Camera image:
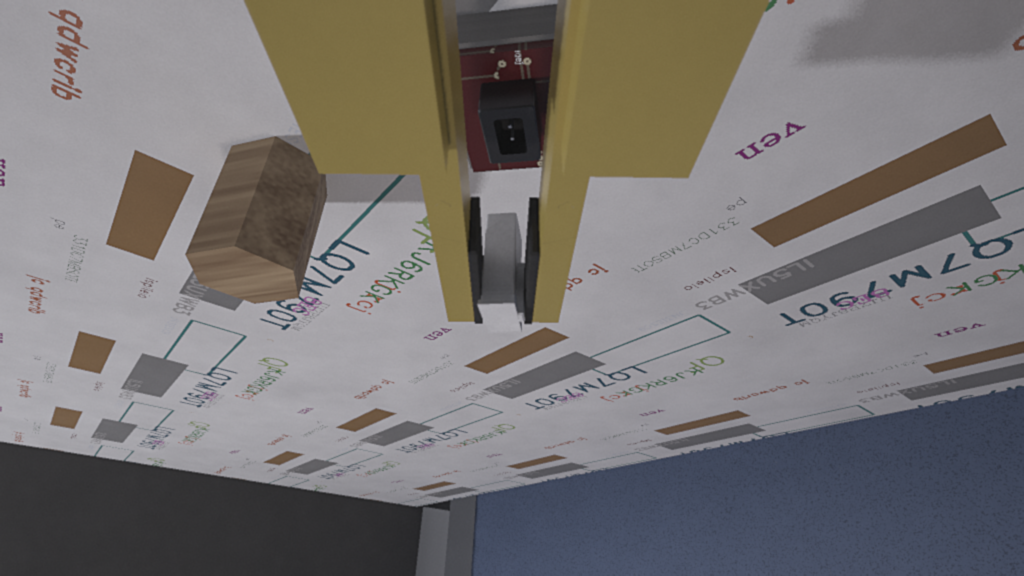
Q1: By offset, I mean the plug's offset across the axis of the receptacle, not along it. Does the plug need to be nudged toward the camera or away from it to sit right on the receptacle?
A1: Away from it

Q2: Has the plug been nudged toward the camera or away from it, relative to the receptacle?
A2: Toward it

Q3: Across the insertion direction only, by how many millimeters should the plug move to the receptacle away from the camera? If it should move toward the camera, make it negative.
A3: +2 mm

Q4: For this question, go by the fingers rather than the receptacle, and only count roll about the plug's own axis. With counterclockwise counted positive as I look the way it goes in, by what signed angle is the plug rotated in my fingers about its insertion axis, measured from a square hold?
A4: 8.5°

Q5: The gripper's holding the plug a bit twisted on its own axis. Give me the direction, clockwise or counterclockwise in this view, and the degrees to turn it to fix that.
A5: Clockwise, 8.5°

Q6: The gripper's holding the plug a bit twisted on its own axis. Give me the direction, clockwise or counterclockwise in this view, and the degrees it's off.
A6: Counterclockwise, 8.5°
